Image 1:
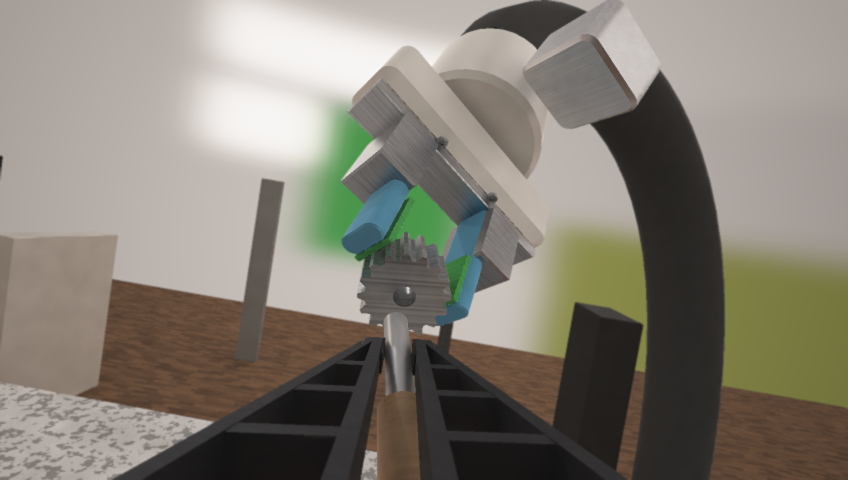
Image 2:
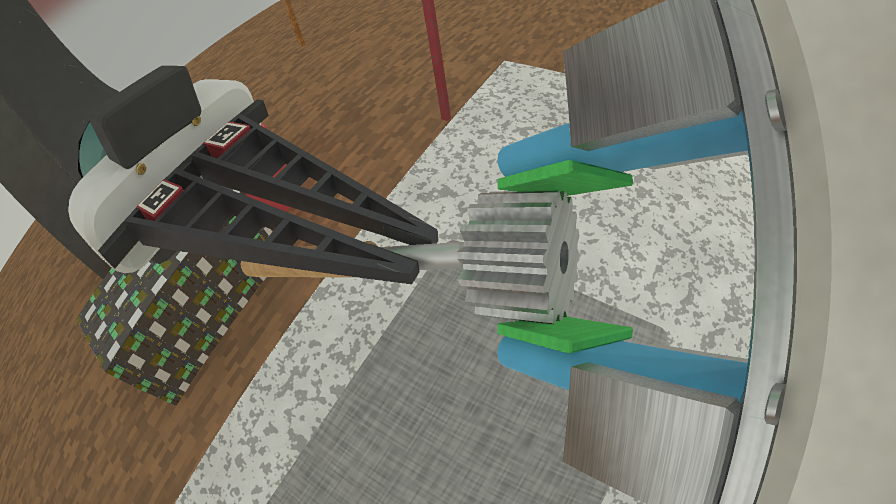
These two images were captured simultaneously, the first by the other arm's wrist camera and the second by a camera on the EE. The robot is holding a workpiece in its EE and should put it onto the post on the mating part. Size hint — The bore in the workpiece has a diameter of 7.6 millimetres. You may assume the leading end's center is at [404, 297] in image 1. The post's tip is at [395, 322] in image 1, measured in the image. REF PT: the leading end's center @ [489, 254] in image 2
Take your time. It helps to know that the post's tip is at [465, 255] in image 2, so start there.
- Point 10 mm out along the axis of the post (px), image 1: [394, 304]
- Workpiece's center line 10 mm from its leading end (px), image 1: [404, 282]
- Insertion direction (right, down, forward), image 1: [0.10, 0.42, -0.90]
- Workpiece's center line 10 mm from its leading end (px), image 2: [526, 256]
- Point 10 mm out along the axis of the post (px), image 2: [498, 254]
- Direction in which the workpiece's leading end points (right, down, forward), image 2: [-0.85, -0.04, 0.53]
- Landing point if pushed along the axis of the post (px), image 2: [456, 255]
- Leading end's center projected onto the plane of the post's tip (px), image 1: [406, 313]
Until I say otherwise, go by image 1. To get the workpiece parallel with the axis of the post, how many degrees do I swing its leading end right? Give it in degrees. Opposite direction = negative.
2.9
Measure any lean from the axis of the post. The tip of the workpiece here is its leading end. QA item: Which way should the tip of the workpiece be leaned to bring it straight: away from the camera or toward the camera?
The tip should be leaned 3.2° away from the camera.
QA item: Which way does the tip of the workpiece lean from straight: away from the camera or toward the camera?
The tip leans 3.2° toward the camera.
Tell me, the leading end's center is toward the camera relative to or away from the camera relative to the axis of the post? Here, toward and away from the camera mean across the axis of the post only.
Toward
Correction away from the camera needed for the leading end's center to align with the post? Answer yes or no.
Yes
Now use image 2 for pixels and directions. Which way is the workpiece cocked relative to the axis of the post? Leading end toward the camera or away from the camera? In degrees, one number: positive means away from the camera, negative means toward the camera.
0.3
